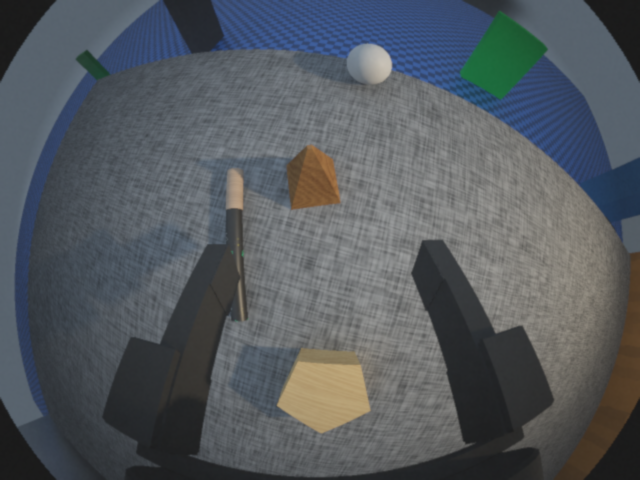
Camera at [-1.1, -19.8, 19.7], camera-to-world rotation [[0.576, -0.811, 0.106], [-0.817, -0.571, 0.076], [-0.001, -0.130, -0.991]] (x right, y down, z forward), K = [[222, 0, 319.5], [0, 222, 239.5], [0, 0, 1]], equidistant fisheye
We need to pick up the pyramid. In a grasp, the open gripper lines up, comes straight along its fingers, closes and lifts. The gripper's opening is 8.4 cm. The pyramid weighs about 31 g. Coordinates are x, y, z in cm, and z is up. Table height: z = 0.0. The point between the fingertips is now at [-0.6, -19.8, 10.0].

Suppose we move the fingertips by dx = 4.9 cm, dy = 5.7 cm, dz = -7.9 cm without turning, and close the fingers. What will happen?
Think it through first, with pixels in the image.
Open fingertips: [254, 180] and [351, 177]
Their height above the table: 2.1 cm
Way in: clear.
The fingers overlap it by 2.0 cm from their tips.
Width at the pads: 3.6 cm
Once gripped, the pads press on it about 20° from head-on.
Weight: about 31 g
Center of mass: [312, 175]
The pads can hold that.
Answer: It's held firmly, and lifts cleanly.

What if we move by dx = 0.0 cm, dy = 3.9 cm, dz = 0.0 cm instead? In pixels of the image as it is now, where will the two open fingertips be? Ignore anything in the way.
[183, 216] and [349, 209]

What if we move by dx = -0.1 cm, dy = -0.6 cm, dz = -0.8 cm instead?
[248, 270] and [417, 265]

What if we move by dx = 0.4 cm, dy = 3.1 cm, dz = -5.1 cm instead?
[233, 234] and [352, 231]

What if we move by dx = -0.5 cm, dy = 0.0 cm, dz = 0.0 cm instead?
[229, 269] and [411, 266]

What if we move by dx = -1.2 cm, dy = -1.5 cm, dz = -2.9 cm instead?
[261, 295] and [404, 291]

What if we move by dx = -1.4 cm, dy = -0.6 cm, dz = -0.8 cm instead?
[235, 291] and [405, 288]

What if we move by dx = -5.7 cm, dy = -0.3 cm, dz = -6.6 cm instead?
[231, 324] and [339, 327]

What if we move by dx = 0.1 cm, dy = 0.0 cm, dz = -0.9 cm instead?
[243, 259] and [410, 256]
